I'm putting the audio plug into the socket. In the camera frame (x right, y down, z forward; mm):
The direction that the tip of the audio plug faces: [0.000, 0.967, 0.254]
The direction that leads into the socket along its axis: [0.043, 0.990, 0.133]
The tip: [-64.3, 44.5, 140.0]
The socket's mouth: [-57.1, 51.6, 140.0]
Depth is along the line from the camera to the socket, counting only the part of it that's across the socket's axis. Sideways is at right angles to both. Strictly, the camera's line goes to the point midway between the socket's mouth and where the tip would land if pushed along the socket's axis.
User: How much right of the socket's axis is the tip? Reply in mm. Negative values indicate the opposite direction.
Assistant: -6
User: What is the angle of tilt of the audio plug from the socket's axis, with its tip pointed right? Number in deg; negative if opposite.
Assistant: 1
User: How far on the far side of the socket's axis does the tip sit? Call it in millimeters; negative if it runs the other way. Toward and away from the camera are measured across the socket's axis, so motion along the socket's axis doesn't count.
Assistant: 4
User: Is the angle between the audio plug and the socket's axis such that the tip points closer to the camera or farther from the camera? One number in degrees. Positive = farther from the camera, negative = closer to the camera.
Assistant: 7
